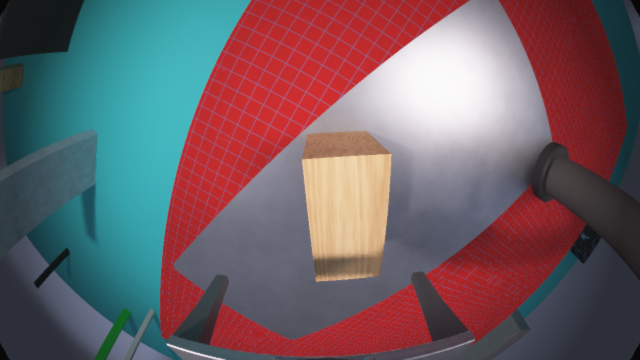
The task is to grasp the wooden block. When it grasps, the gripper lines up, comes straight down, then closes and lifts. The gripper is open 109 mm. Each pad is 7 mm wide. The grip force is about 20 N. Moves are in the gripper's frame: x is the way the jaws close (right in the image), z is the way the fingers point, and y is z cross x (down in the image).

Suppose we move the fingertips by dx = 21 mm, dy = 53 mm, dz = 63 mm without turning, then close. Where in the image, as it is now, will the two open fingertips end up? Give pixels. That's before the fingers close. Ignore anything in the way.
(283, 267) and (398, 263)

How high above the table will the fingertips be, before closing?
48 mm

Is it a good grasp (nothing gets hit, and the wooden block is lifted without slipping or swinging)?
No.

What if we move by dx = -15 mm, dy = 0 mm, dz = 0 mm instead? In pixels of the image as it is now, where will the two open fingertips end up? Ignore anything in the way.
(205, 275) and (387, 278)

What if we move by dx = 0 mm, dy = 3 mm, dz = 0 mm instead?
(229, 281) and (410, 279)
